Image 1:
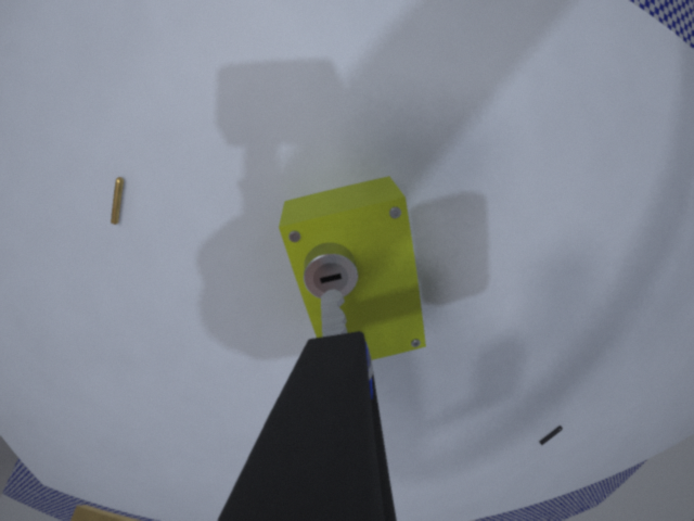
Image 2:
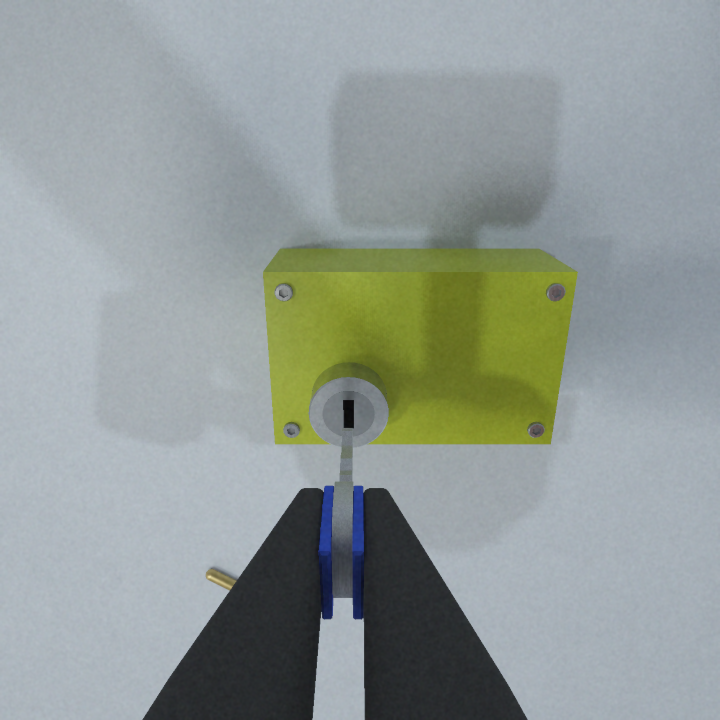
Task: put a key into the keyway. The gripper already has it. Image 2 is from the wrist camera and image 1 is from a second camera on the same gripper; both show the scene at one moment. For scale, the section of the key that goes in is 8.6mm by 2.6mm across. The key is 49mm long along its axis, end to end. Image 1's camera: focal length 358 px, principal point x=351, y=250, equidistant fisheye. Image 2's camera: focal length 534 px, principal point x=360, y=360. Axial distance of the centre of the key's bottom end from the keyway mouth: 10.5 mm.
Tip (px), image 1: x=332, y=292
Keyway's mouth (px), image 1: x=330, y=278
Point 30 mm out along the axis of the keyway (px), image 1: x=335, y=323
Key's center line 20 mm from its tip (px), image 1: x=335, y=324
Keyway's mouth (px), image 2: x=348, y=414
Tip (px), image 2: x=347, y=433
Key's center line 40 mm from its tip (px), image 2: x=343, y=539
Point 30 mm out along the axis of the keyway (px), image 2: x=346, y=477
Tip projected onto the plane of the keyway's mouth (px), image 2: x=348, y=414
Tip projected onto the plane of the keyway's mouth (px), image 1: x=330, y=278

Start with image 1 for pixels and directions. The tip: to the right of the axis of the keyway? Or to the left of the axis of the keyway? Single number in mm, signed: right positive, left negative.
0.0

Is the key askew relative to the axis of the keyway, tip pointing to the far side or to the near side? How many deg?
0°

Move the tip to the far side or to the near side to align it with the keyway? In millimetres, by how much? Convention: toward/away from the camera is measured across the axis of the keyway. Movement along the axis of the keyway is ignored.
0.0 mm
